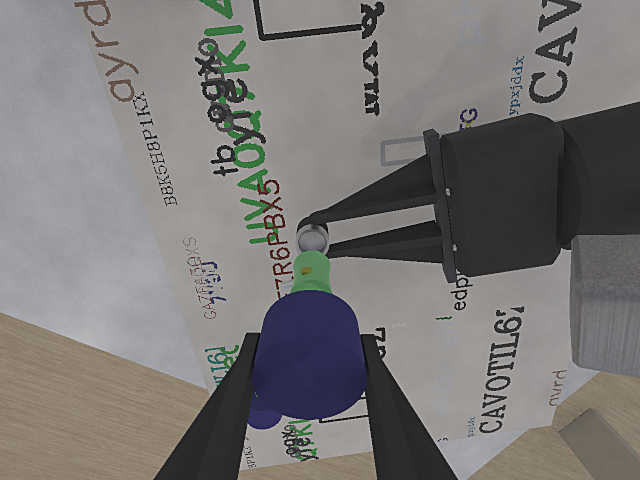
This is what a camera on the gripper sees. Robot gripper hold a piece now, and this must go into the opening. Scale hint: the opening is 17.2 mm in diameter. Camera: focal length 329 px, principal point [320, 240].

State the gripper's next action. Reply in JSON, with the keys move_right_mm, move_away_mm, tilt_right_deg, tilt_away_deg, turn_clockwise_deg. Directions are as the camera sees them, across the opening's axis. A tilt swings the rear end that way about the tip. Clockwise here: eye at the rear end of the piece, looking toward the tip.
{"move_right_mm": 0.0, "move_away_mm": 0.0, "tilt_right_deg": 0, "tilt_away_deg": 0, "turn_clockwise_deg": 0}
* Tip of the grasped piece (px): [311, 261]
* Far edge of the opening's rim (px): [312, 257]
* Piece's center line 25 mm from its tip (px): [311, 285]
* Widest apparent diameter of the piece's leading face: 25 px
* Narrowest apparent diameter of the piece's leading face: 22 px
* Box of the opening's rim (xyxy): [298, 232, 326, 256]
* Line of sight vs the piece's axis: 29.0 deg
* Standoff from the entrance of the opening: 20.7 mm
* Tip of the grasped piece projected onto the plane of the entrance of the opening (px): [312, 244]
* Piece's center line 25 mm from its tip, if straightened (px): [311, 285]
